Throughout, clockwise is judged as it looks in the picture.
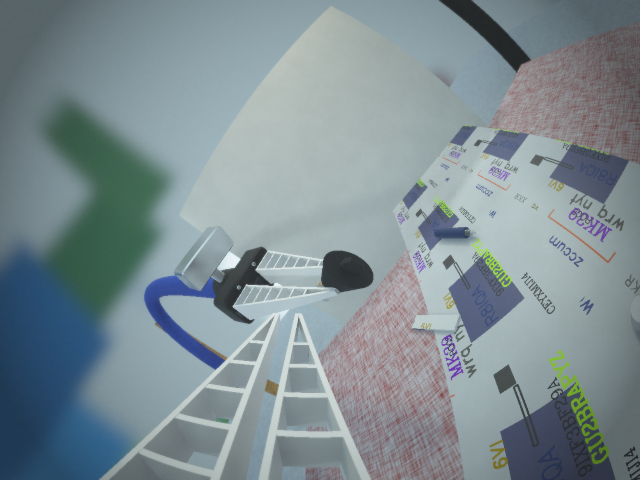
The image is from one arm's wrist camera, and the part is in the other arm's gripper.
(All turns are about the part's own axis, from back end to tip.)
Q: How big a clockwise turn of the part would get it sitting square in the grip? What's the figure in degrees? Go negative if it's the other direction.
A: 8
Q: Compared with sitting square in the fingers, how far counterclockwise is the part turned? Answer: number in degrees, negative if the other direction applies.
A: 8
